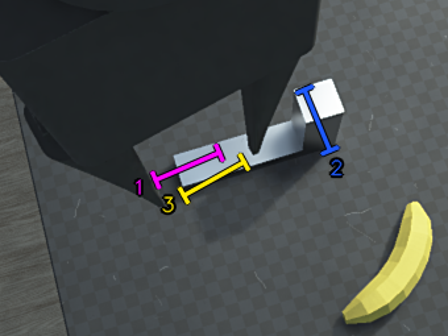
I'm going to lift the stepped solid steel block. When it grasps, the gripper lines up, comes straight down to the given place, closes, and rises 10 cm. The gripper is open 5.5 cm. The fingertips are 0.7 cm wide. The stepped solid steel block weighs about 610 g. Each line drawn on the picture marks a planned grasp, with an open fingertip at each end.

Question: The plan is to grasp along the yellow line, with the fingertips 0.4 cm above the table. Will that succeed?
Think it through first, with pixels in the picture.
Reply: Open fingertips: [183, 195] and [244, 162]
Way in: a finger hits the stepped solid steel block at [248, 159].
Answer: No.
